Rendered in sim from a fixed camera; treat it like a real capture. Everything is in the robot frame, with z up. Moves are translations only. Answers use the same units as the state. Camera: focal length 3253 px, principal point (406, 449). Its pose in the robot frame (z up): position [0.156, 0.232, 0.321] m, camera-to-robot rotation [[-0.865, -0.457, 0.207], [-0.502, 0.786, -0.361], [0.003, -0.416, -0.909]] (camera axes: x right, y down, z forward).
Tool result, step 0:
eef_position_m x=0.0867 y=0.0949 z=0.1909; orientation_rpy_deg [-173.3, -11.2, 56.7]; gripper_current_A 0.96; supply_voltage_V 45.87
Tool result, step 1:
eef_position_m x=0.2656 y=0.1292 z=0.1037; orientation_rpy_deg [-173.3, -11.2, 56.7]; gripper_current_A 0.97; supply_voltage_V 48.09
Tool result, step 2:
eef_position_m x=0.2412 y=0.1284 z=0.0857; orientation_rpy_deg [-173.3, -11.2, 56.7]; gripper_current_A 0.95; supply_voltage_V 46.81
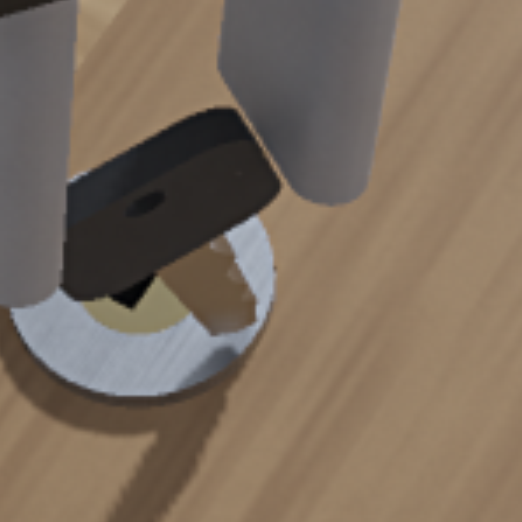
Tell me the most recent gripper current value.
0.95 A

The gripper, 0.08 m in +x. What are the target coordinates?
x=0.3212 y=0.1284 z=0.0857
